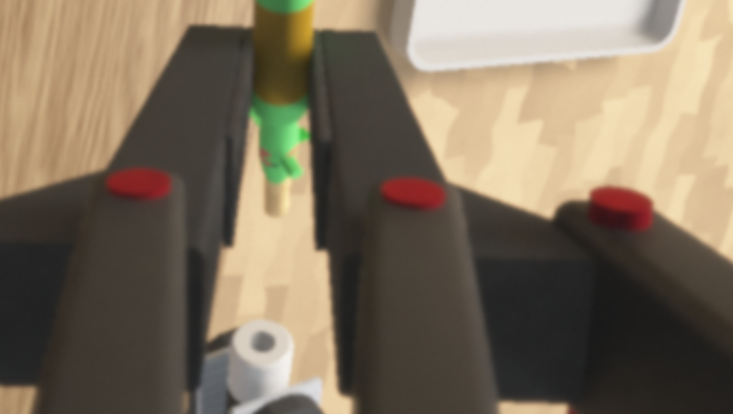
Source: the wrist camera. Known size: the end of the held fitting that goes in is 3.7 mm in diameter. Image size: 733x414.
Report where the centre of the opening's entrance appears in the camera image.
(262, 341)
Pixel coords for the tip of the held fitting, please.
(275, 208)
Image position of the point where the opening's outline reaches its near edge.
(261, 352)
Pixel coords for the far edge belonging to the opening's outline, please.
(263, 331)
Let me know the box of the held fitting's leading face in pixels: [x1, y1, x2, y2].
[263, 197, 288, 218]
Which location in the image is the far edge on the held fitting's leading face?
(276, 197)
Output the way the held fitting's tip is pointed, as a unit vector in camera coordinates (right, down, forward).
[-0.04, 0.72, 0.69]
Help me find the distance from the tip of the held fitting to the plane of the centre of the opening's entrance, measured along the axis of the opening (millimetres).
19.5 mm
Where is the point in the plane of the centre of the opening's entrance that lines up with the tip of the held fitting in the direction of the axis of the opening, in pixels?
(265, 302)
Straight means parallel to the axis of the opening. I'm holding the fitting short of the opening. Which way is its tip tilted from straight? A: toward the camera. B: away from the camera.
B
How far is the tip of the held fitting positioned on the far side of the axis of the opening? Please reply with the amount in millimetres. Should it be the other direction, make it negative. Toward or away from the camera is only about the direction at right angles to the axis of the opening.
8.0
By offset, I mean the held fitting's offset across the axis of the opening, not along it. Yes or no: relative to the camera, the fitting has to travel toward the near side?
Yes
